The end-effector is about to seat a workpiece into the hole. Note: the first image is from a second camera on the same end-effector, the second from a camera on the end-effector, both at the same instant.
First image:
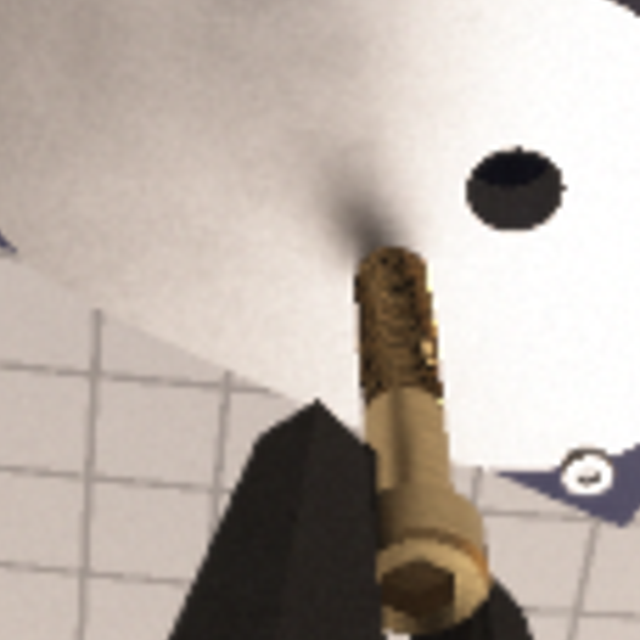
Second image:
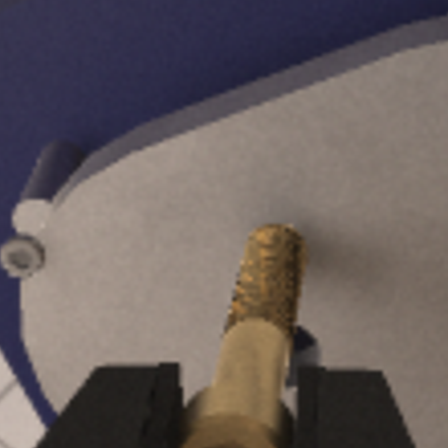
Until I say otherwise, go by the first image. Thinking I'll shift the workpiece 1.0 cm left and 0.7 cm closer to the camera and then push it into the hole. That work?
Not yet. That move goes the wrong way. Shift the workpiece 1.0 cm right and 0.7 cm closer to the camera. Then slide it straight in.

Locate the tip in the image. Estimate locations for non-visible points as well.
x=392, y=277

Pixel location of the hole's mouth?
x=515, y=190

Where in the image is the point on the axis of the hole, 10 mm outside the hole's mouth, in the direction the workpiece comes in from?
x=524, y=263

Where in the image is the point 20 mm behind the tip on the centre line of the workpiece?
x=406, y=441

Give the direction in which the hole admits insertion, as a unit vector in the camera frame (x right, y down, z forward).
[-0.01, -0.42, 0.91]

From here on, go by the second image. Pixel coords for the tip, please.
x=277, y=249

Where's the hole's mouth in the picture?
x=283, y=355

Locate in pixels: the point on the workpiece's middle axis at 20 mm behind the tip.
x=253, y=363

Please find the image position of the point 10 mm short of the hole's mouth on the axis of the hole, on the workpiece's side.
x=276, y=412

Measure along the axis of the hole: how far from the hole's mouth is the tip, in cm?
0.0 cm

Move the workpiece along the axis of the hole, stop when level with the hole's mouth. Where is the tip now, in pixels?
x=277, y=248

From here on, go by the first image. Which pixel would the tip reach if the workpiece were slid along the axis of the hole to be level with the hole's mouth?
x=392, y=275
